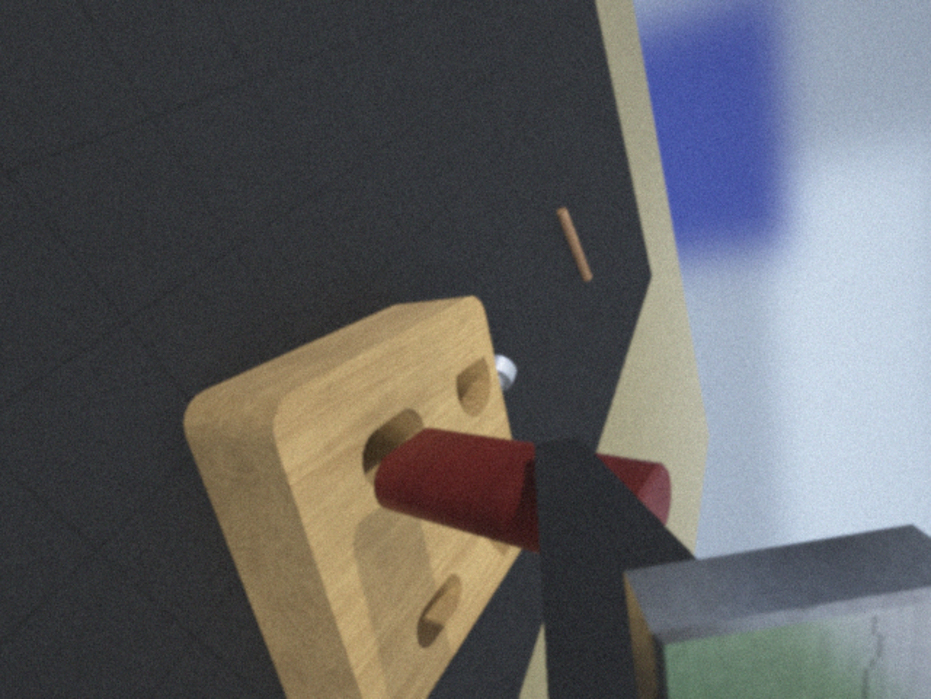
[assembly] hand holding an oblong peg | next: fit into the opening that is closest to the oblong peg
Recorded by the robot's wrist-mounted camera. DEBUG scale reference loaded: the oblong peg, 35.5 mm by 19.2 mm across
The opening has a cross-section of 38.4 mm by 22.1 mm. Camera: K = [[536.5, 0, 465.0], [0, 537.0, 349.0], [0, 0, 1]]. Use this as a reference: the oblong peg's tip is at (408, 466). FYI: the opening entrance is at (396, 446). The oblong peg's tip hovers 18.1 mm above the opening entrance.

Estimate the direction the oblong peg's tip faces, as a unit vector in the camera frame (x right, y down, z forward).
[-0.80, -0.03, 0.60]
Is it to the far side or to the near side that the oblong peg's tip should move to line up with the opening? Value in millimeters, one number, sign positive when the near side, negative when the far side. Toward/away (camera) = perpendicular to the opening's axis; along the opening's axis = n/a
-14.3
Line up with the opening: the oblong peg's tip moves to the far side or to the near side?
far side
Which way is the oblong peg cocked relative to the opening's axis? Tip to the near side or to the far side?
far side
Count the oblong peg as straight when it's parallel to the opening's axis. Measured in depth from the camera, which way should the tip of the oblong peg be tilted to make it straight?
Toward the camera
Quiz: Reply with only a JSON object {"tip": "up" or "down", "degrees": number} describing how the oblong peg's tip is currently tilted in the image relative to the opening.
{"tip": "up", "degrees": 5}
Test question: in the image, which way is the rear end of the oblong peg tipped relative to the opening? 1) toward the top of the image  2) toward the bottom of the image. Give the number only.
2
